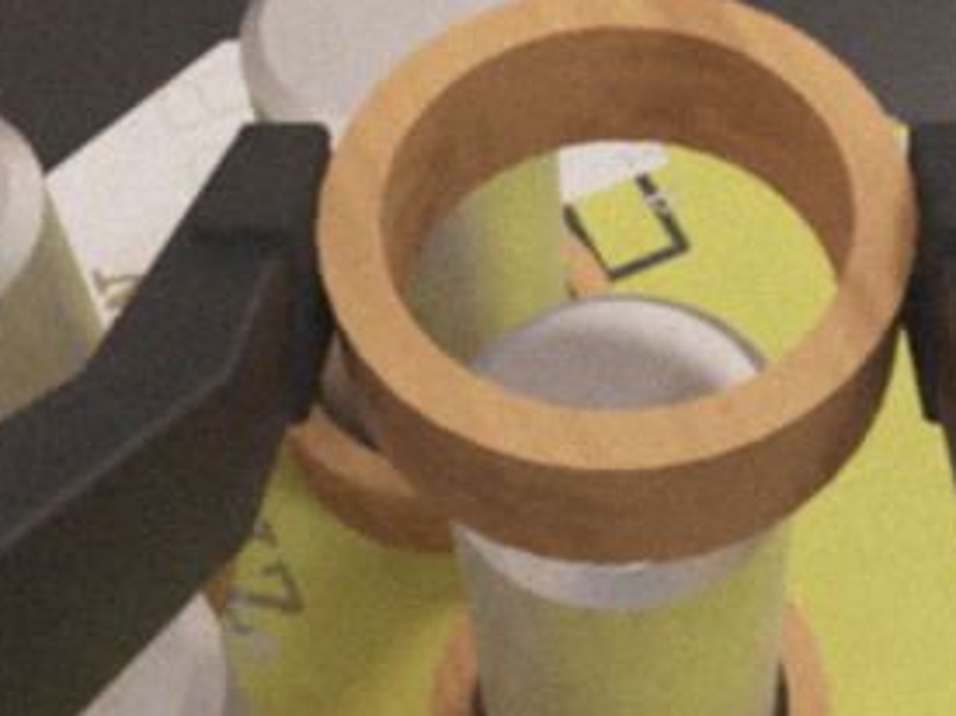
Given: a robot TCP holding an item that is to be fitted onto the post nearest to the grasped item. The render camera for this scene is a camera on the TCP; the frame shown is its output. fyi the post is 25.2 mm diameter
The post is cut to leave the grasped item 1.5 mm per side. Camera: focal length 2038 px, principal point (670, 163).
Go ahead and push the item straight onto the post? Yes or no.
Yes. It's lined up and straight, so guide it straight on.

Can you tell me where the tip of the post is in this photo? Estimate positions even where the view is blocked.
(619, 429)

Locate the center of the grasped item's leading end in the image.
(621, 315)

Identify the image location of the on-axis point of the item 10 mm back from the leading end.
(618, 224)

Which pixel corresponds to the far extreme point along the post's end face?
(614, 301)

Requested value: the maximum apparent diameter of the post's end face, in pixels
305 px

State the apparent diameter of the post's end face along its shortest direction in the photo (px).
265 px

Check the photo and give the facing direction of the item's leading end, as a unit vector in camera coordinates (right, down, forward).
[0.00, 0.60, 0.80]

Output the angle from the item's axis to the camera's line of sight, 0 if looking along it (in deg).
32.9°

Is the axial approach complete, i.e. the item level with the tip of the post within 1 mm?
No

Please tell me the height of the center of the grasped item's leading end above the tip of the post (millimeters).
14.2 mm

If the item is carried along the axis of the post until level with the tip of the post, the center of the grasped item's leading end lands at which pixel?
(625, 427)

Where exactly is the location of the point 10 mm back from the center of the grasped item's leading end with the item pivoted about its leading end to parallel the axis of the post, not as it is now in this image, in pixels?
(618, 224)

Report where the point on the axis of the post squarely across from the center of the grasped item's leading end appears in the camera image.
(614, 317)
